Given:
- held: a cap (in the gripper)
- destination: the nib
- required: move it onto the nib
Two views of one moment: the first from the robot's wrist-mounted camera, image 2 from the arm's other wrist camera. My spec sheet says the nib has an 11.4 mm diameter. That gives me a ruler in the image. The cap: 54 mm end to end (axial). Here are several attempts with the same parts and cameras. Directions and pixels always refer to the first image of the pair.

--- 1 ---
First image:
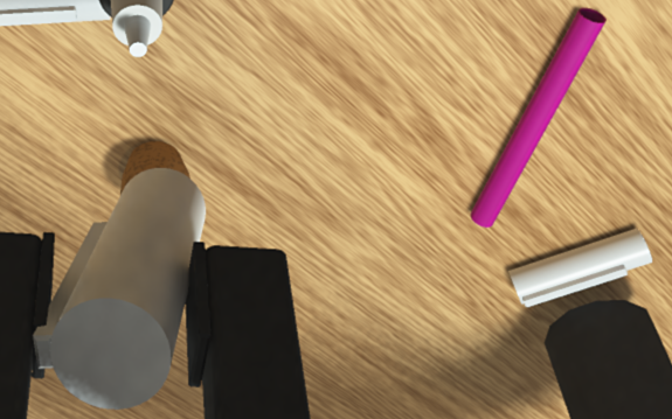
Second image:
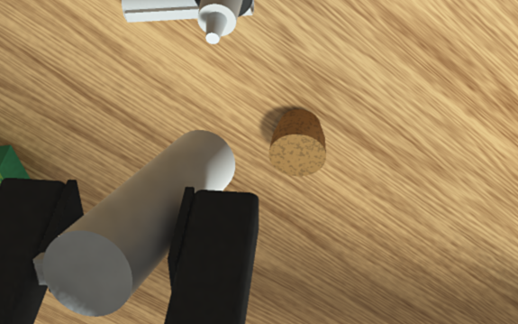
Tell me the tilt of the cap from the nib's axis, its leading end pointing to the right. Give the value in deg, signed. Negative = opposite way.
8

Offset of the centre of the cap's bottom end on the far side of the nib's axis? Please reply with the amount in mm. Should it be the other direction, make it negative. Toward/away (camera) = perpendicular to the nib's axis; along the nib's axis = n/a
2.8

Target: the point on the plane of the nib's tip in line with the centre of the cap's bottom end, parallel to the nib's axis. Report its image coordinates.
[154, 60]

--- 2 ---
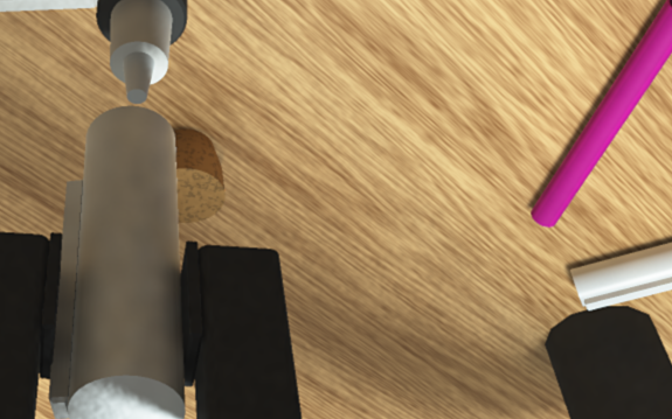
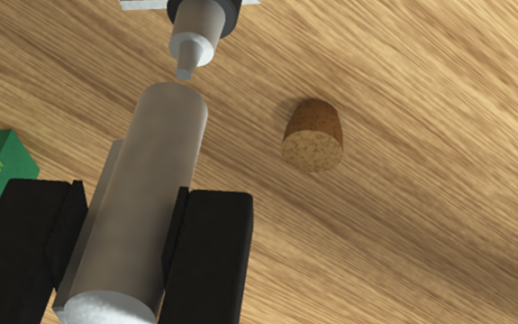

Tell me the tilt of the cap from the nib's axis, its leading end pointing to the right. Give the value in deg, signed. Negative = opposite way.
-2

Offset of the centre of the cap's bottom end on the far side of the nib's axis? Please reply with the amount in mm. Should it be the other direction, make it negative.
1.9

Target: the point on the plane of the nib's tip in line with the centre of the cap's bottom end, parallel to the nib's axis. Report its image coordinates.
[132, 104]
